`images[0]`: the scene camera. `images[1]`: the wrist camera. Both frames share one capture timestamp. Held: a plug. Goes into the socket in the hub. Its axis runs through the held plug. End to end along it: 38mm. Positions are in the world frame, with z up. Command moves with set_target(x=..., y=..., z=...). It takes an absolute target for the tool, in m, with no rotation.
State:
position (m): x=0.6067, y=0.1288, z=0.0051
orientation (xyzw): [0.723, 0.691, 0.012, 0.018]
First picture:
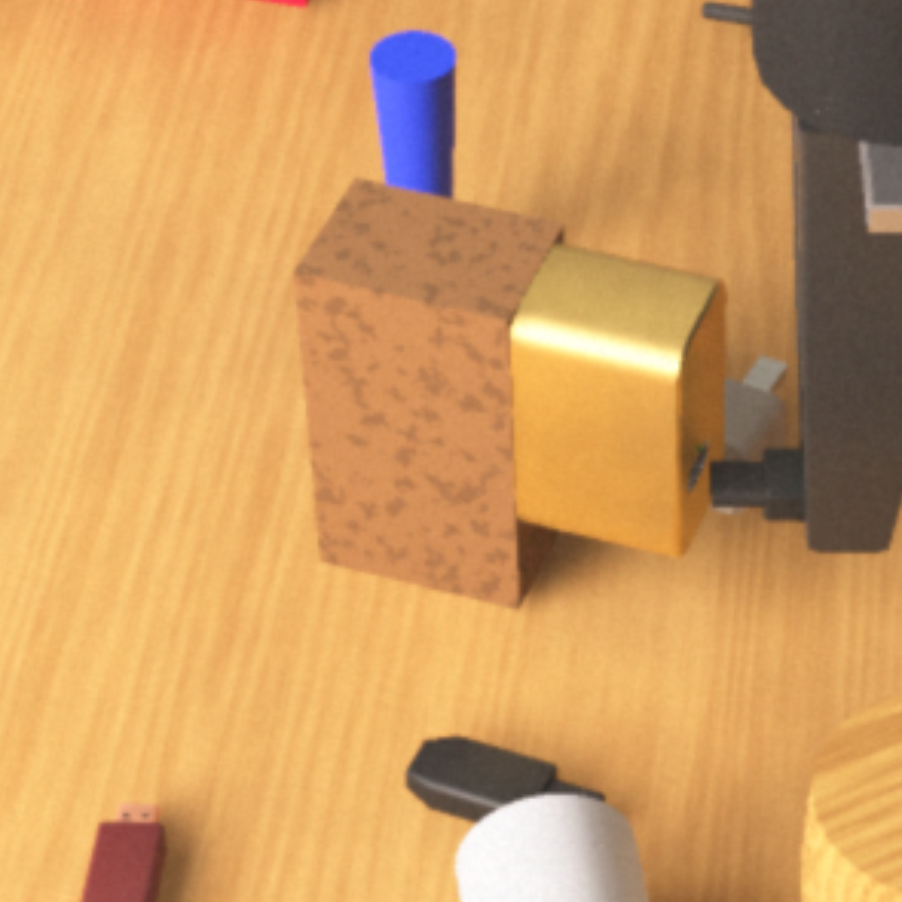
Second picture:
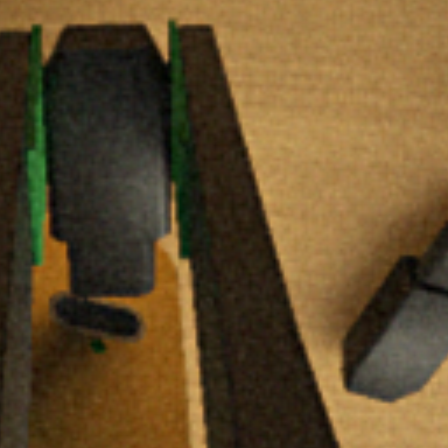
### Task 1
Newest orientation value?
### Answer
[0.723, 0.691, 0.012, 0.018]
